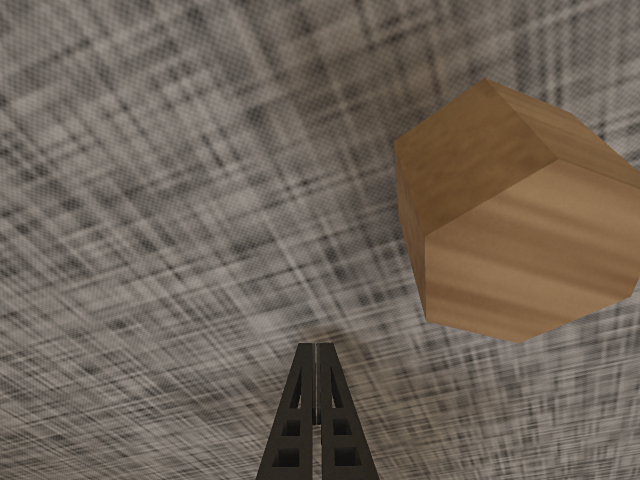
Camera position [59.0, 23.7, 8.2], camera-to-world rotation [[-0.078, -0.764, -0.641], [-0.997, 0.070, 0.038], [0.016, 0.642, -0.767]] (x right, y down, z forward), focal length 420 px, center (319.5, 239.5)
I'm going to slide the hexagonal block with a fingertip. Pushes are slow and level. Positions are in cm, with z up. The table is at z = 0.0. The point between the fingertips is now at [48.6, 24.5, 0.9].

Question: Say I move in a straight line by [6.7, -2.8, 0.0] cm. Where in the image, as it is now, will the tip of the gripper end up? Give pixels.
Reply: [436, 131]

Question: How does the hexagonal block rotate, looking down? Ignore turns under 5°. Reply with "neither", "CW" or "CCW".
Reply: CW
